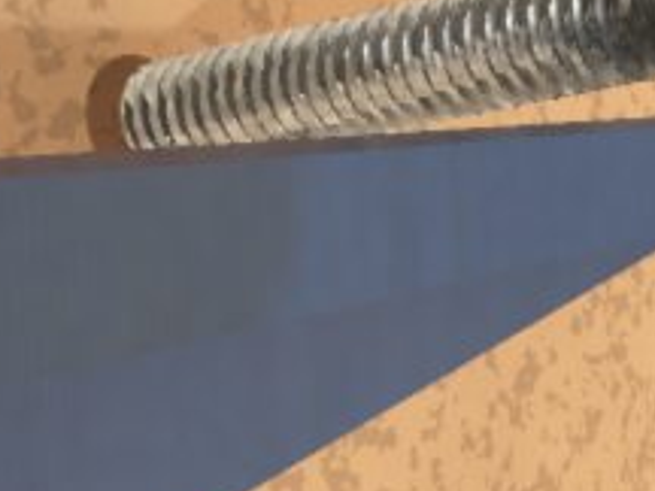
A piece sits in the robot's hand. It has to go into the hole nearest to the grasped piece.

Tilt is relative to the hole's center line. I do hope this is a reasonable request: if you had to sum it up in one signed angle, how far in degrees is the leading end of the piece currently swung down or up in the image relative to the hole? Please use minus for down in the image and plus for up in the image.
-4°

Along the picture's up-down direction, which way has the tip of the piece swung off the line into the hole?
Downward

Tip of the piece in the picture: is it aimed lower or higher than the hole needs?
lower

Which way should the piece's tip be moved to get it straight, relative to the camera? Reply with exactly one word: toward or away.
toward

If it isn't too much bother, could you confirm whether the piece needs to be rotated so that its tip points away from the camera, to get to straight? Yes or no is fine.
No
